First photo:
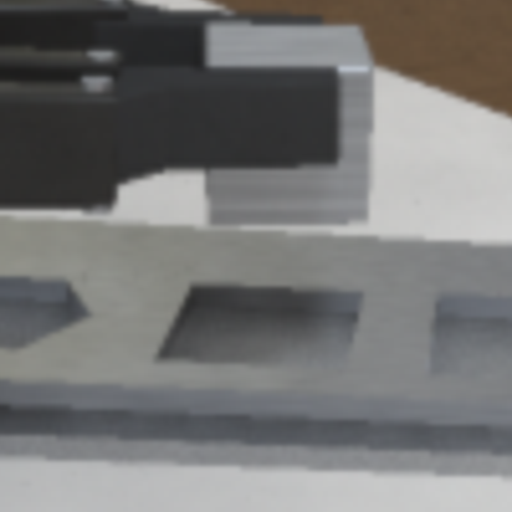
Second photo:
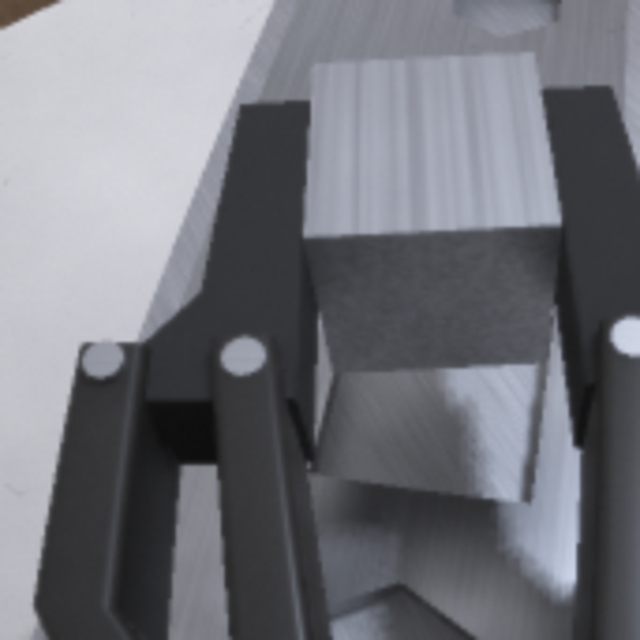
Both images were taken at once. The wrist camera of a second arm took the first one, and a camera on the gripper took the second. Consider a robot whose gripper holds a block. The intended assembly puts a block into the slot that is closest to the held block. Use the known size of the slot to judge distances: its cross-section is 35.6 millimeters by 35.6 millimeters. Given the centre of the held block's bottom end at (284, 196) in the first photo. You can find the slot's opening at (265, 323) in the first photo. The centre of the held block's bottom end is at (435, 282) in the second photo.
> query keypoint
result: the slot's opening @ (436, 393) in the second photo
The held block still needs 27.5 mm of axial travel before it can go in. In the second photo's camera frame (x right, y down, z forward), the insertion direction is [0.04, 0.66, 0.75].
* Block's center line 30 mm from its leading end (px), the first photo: (288, 48)
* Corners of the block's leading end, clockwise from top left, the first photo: (205, 171), (353, 170), (368, 223), (206, 226)
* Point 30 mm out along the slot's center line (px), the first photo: (268, 183)
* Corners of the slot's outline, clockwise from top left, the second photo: (353, 293), (554, 316), (531, 503), (308, 473)
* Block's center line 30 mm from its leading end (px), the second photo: (428, 141)
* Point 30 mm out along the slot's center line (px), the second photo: (430, 290)
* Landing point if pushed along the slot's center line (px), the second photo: (440, 376)
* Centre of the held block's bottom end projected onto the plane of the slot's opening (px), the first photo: (281, 324)

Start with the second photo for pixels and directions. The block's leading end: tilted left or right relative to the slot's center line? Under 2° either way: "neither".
neither

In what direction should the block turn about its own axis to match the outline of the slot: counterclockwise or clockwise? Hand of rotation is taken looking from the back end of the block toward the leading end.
Clockwise

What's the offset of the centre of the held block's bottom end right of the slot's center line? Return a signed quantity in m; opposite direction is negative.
0.0007

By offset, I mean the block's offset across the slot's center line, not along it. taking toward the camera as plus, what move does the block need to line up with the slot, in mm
+3.1 mm
